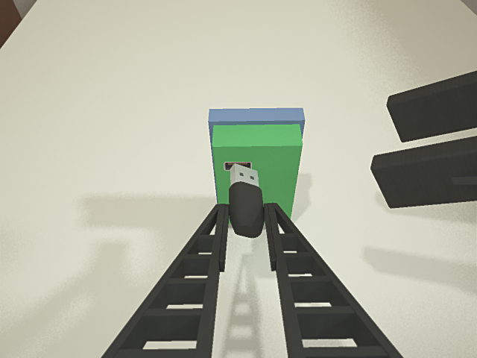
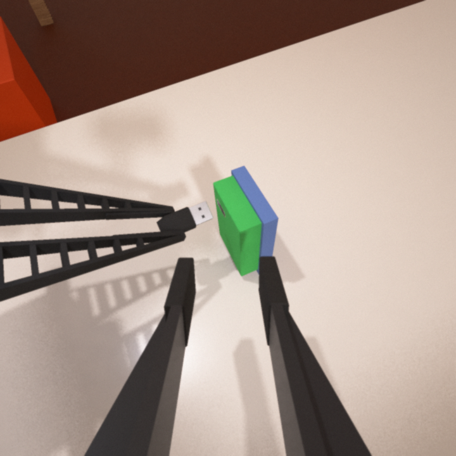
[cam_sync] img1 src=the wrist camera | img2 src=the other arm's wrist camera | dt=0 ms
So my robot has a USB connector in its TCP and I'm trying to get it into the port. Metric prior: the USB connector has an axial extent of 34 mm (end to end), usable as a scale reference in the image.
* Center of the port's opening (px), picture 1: (237, 166)
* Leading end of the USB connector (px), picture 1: (243, 169)
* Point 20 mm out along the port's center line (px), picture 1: (237, 198)
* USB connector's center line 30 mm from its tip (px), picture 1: (247, 224)
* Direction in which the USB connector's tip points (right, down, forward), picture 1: [-0.04, -0.75, 0.66]
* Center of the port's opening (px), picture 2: (221, 208)
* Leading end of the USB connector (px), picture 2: (209, 209)
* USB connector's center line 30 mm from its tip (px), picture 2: (165, 228)
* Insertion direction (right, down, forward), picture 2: [0.91, -0.36, 0.18]
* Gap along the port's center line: 9.0 mm
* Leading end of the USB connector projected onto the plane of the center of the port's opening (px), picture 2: (222, 205)
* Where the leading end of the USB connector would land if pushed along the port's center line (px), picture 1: (243, 155)
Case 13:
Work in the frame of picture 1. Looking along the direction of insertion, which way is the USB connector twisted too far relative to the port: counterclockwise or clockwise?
clockwise
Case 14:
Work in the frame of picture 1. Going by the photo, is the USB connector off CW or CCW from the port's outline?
It's off 28° CW.
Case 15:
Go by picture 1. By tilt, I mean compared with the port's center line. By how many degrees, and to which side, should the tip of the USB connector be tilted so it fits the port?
3° to the right
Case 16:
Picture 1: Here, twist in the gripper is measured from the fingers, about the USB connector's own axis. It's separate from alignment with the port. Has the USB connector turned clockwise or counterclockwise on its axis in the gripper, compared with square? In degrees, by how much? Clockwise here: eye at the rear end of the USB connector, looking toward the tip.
Clockwise, 29 deg
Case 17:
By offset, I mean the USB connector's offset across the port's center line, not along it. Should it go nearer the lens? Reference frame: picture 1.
No
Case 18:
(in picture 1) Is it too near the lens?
Yes
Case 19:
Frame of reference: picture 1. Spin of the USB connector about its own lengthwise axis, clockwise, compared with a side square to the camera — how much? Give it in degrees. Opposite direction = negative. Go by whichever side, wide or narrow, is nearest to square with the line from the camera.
31
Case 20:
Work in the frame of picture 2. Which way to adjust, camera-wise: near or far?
Far.
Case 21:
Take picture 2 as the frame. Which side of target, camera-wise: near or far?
Near.
